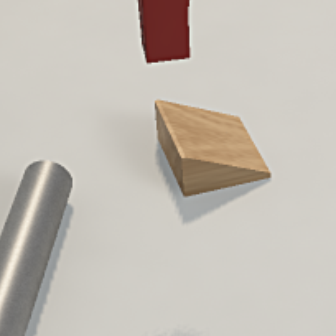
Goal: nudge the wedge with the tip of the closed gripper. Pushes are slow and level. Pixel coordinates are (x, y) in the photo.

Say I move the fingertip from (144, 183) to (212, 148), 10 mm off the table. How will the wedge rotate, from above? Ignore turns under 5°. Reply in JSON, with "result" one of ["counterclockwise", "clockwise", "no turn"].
{"result": "counterclockwise"}
